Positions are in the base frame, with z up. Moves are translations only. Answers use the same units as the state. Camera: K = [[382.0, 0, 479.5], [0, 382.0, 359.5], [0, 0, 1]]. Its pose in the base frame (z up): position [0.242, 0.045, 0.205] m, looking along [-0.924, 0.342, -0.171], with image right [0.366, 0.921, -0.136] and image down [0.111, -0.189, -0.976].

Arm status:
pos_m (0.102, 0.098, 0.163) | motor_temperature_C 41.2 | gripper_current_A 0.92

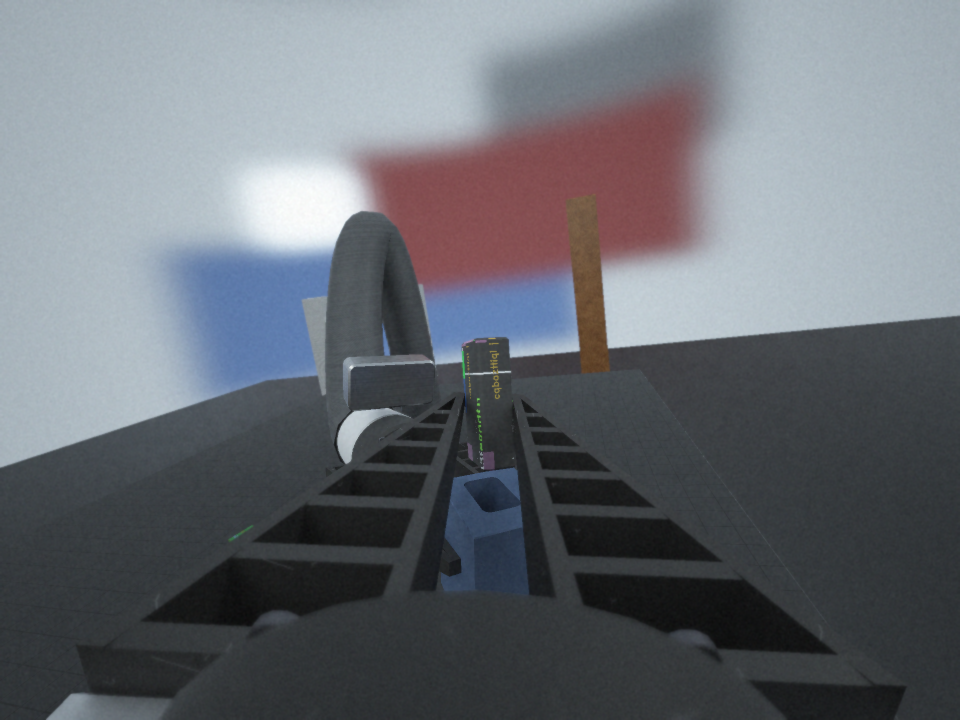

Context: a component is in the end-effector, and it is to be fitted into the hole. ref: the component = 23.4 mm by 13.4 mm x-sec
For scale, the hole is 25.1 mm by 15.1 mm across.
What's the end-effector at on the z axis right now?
0.163
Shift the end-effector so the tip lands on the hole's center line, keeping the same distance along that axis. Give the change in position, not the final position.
(0.002, -0.001, 0.000)
